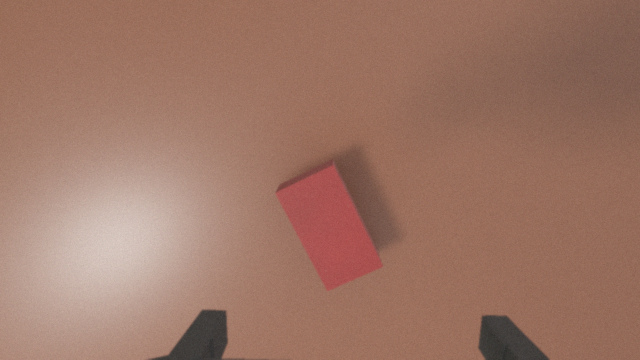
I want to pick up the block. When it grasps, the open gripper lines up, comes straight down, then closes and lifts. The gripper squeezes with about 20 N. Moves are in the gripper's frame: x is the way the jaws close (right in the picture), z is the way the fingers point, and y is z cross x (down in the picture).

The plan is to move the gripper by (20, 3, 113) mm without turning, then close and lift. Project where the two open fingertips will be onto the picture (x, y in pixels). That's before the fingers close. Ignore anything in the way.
(306, 222) and (437, 224)

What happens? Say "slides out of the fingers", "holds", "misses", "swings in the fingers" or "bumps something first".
bumps something first

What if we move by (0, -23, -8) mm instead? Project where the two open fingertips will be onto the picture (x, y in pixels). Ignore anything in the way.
(216, 270) and (499, 275)

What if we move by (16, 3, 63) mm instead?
(293, 256) and (460, 259)

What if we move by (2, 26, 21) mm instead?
(249, 355) and (457, 359)
